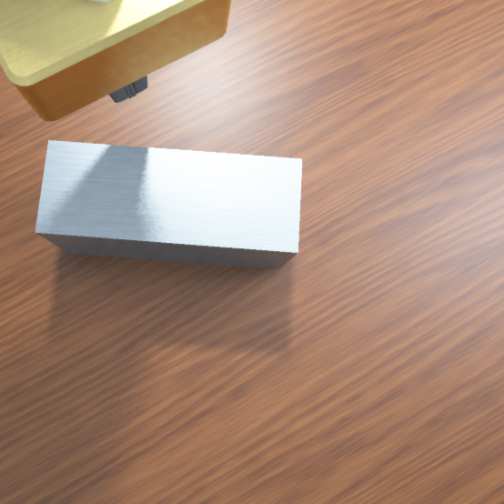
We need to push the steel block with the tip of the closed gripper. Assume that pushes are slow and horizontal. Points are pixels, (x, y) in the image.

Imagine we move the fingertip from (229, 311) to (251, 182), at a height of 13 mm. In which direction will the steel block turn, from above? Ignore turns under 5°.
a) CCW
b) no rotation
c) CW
a

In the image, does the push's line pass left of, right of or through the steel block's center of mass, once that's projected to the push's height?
Right of it

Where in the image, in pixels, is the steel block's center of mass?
(174, 210)

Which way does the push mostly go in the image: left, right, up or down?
up
